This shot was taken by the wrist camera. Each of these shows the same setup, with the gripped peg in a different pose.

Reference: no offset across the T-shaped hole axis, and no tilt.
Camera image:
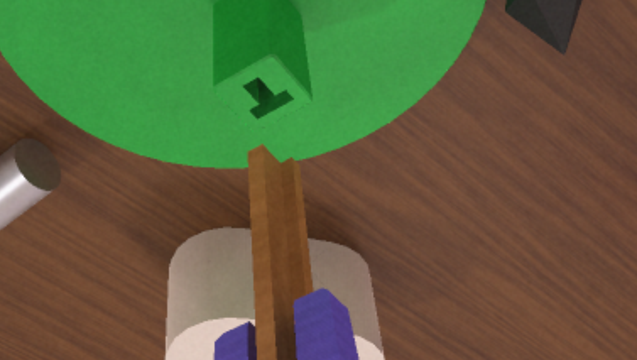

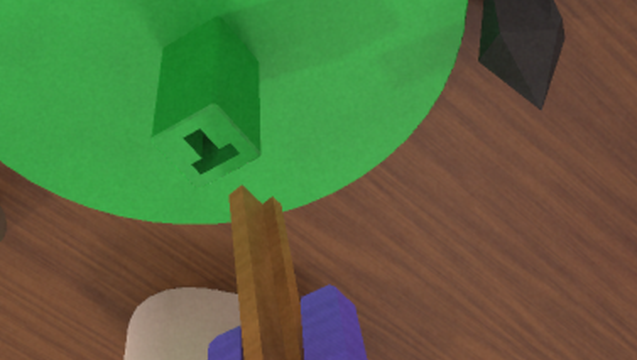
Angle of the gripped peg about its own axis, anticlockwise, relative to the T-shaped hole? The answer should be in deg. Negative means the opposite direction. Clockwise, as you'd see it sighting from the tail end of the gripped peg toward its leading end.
6.2

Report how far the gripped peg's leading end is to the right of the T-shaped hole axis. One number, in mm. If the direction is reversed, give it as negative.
7

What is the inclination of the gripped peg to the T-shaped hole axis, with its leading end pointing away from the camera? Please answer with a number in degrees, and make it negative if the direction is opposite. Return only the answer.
11.7

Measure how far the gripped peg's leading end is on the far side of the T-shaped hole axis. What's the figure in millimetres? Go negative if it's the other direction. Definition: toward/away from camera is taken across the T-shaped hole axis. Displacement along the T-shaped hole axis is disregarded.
11
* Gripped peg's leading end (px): (250, 203)
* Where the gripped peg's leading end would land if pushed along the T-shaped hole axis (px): (250, 200)
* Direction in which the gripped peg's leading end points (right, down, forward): [-0.05, -0.38, 0.92]

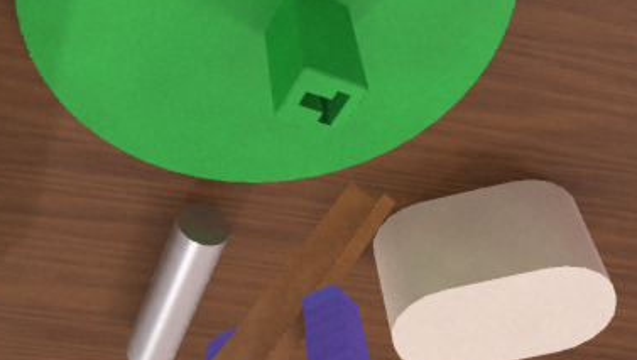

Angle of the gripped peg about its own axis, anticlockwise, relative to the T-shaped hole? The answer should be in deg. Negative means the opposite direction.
0.2

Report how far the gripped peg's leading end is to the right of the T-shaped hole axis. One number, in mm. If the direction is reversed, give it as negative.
4

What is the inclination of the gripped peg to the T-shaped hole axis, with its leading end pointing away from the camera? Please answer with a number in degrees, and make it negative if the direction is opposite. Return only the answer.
19.1
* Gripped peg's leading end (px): (365, 202)
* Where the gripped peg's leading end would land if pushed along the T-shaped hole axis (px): (344, 103)
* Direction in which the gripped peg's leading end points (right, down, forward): [0.48, -0.37, 0.79]

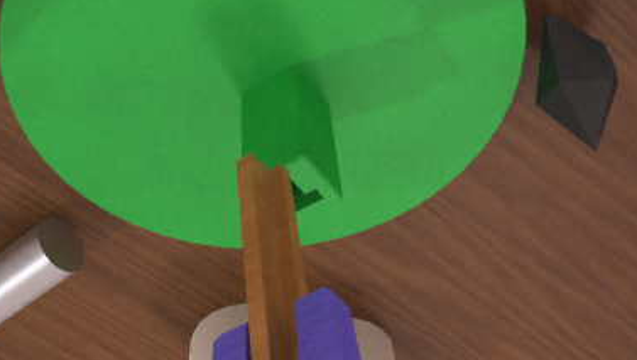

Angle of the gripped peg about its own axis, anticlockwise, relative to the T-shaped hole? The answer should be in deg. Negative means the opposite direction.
5.4

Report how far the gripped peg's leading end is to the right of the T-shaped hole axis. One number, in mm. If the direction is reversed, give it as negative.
-6

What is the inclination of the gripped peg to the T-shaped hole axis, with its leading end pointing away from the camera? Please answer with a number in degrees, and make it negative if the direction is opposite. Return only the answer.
1.5

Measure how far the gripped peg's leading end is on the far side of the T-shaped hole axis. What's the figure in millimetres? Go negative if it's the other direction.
-11
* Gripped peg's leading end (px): (257, 170)
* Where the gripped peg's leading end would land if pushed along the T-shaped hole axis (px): (256, 146)
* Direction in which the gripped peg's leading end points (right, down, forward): [-0.05, -0.56, 0.83]

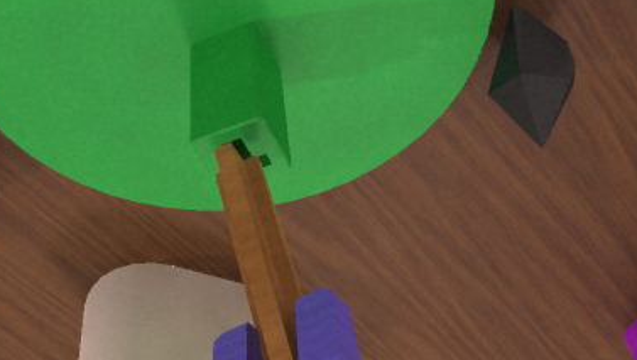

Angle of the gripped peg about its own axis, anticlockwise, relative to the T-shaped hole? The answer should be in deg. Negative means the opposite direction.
-0.3

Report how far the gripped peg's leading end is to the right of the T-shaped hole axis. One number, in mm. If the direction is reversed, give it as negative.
-2

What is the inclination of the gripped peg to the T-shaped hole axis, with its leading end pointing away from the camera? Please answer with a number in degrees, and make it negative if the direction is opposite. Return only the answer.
-1.4

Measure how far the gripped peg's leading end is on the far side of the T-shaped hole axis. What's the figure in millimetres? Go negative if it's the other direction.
-3
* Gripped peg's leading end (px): (231, 159)
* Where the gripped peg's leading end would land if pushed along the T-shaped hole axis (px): (230, 143)
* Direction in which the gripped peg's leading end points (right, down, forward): [-0.20, -0.62, 0.76]

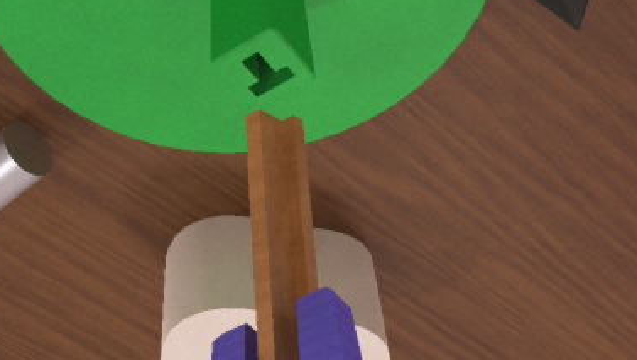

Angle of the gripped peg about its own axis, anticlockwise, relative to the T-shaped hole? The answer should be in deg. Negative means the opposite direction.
9.5

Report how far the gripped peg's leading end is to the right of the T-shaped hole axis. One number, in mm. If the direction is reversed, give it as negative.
0

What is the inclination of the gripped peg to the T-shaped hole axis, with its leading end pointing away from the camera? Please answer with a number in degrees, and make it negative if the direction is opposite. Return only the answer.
-19.1

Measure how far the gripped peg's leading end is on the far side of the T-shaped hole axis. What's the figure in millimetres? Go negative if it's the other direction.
-2
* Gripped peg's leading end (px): (268, 120)
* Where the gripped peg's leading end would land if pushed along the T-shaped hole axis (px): (264, 62)
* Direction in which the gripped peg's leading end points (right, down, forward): [-0.04, -0.83, 0.56]

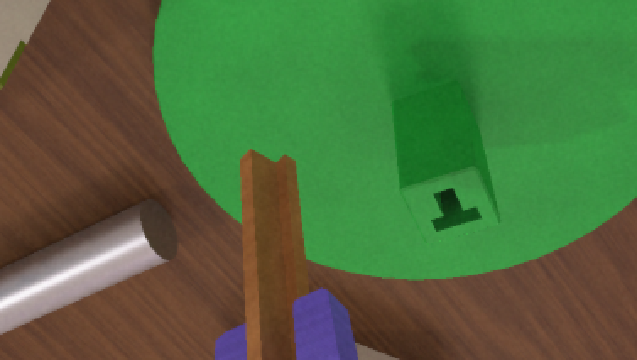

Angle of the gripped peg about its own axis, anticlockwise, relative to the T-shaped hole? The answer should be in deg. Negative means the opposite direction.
26.5

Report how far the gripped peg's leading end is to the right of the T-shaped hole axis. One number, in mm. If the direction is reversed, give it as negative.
-29

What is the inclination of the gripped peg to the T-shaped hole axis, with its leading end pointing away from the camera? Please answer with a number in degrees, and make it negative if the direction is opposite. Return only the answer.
-6.3

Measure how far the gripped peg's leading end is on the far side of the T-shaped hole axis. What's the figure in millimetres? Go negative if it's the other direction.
-11
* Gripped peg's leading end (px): (263, 164)
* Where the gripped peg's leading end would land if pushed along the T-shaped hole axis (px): (263, 157)
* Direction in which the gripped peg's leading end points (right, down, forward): [-0.02, -0.60, 0.80]

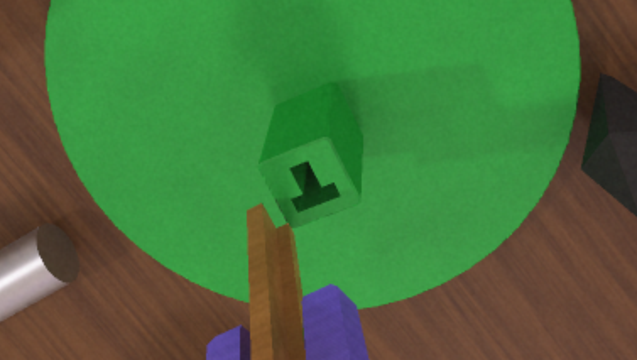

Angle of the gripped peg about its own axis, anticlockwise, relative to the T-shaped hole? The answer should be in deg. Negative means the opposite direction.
0.8

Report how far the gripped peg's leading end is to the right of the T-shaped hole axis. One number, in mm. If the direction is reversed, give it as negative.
-6

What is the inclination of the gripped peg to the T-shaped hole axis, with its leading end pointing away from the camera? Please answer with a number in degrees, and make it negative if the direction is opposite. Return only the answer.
5.7

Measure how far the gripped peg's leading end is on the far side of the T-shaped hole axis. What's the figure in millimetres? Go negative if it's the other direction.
8
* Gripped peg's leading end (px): (264, 224)
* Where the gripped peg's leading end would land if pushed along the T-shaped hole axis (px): (265, 222)
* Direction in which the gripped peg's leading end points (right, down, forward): [0.01, -0.24, 0.97]
